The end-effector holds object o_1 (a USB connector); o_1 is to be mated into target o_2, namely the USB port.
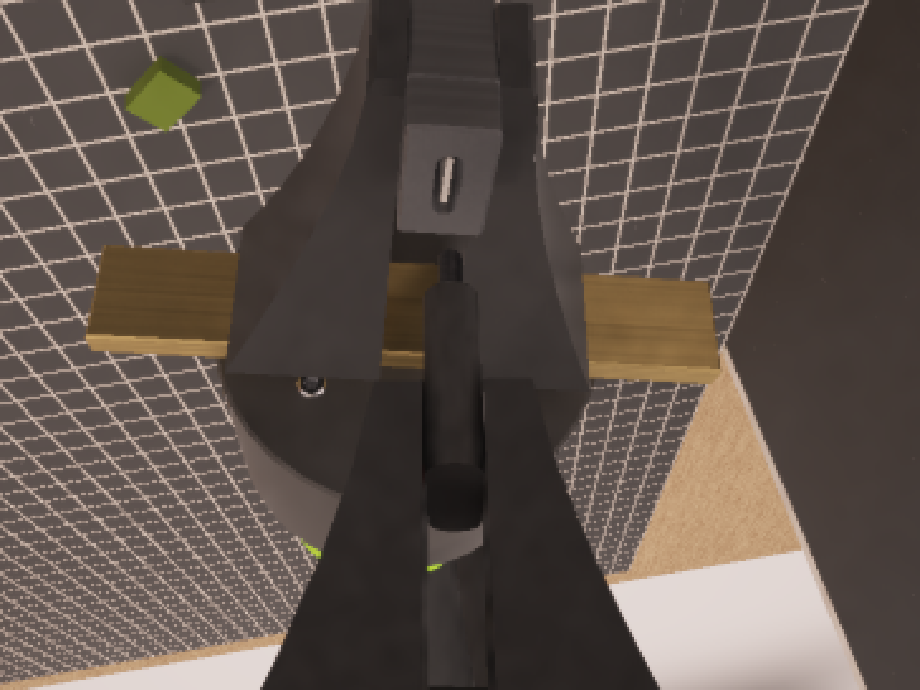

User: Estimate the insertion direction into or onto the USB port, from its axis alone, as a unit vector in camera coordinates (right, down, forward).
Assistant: [0.01, -0.84, 0.54]

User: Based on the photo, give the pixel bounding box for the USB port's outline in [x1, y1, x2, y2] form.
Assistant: [430, 155, 464, 213]

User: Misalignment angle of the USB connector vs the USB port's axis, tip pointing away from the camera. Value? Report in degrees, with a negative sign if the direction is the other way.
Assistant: 0

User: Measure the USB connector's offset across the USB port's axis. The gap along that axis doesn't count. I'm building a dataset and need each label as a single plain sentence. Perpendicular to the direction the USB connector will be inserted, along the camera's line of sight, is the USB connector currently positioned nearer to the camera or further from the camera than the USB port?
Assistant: It is positioned further from the camera.

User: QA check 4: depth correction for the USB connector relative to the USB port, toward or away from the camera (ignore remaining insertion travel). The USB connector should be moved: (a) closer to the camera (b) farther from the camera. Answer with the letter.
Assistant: a

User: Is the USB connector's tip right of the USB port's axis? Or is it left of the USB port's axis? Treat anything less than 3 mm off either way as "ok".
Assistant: ok

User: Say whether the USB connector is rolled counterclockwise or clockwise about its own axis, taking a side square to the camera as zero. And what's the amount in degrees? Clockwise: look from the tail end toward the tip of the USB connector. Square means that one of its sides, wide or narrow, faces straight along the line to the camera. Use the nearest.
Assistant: 0°

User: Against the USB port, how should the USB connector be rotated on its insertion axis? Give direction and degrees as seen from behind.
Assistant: Clockwise 7°

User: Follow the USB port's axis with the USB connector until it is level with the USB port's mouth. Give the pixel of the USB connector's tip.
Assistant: [449, 207]

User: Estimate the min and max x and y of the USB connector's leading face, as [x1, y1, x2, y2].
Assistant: [438, 247, 461, 297]

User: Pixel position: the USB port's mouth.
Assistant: [446, 185]

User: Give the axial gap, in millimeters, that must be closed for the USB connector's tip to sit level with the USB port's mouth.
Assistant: 10 mm

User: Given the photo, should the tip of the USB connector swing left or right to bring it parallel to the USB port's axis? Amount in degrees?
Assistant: 0°

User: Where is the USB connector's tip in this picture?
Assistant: [450, 273]

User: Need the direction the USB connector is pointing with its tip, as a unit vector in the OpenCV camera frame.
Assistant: [0.01, -0.84, 0.54]
